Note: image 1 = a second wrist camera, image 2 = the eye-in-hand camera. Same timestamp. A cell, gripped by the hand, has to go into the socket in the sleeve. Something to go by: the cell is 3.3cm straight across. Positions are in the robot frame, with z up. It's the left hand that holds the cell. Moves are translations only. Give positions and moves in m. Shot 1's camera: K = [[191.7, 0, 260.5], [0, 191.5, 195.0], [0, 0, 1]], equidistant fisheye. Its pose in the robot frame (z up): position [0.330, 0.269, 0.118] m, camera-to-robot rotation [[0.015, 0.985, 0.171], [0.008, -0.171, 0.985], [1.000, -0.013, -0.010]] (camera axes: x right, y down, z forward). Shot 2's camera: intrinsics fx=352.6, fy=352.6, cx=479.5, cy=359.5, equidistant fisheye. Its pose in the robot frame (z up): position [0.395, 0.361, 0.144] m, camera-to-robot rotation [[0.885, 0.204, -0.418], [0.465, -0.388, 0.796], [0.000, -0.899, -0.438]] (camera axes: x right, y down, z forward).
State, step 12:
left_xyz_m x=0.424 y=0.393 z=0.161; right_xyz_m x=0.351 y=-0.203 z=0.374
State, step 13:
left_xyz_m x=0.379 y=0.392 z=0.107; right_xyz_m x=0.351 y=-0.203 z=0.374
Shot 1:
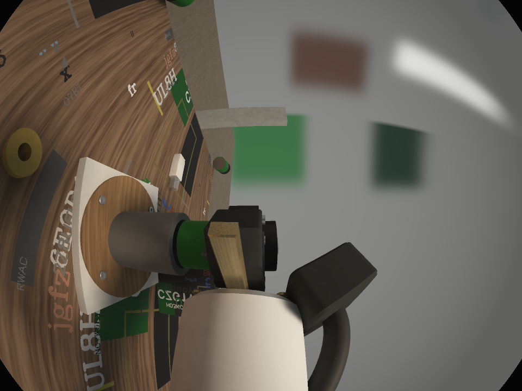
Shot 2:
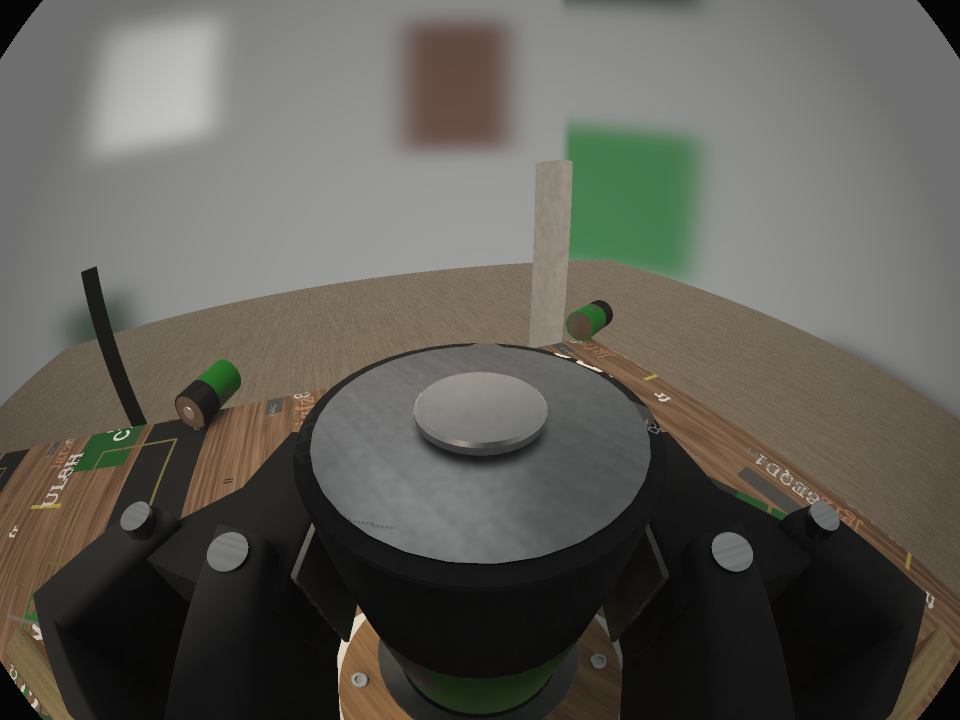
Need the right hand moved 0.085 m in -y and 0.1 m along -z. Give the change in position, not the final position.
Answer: x=0.000 y=-0.085 z=-0.100
